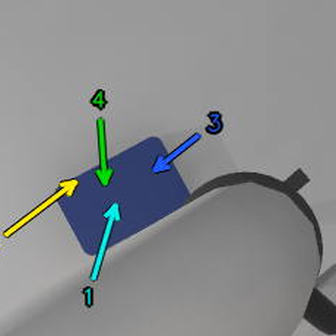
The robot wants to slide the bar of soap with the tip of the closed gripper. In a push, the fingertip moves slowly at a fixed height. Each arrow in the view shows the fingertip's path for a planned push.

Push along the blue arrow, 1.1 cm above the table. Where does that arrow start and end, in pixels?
From (197, 135) to (155, 169)

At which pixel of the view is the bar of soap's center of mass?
(123, 195)

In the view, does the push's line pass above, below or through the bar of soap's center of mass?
Through it

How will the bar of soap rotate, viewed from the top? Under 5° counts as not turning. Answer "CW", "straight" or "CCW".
straight
